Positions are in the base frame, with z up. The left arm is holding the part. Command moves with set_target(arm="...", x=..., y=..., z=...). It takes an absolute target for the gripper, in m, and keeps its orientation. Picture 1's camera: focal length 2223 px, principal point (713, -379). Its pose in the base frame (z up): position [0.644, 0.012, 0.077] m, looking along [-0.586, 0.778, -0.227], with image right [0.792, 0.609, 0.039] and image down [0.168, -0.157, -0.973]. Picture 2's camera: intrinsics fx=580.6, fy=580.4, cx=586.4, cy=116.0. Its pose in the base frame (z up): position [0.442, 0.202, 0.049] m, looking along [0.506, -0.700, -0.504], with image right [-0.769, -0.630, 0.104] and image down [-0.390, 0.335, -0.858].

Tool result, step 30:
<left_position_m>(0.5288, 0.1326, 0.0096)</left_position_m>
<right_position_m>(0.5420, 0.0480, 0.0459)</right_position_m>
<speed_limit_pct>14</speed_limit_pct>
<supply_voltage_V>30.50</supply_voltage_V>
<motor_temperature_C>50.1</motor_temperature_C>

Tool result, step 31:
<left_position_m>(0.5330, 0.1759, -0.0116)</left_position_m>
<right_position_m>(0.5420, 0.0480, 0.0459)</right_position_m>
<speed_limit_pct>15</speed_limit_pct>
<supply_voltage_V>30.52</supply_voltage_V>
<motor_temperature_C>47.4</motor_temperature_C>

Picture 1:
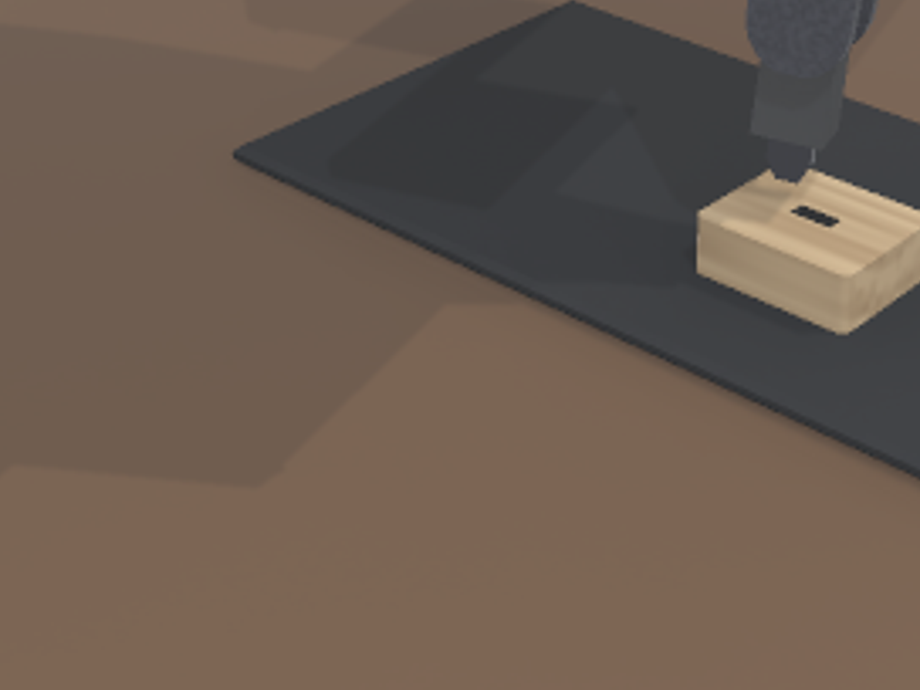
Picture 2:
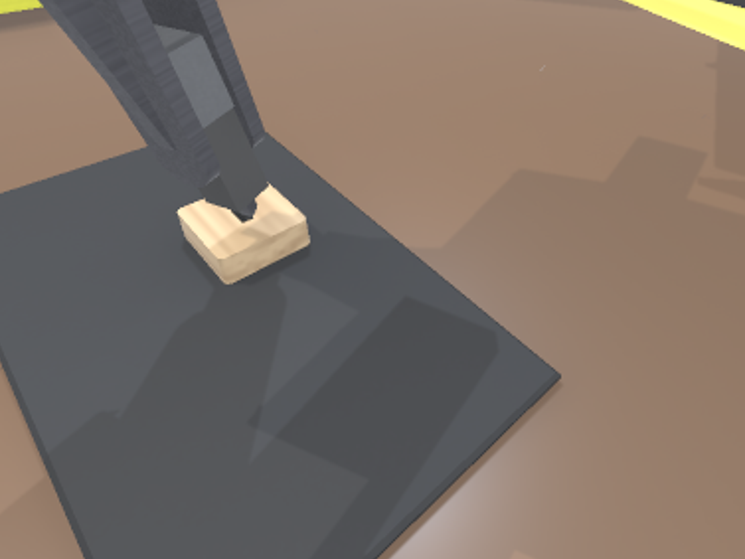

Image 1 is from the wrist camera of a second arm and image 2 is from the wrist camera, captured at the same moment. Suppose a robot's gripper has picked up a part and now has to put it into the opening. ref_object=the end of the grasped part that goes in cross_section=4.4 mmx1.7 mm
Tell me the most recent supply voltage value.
30.52 V

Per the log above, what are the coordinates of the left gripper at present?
(0.5330, 0.1759, -0.0116)

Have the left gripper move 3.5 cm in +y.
set_target(arm="left", x=0.5330, y=0.2109, z=-0.0116)
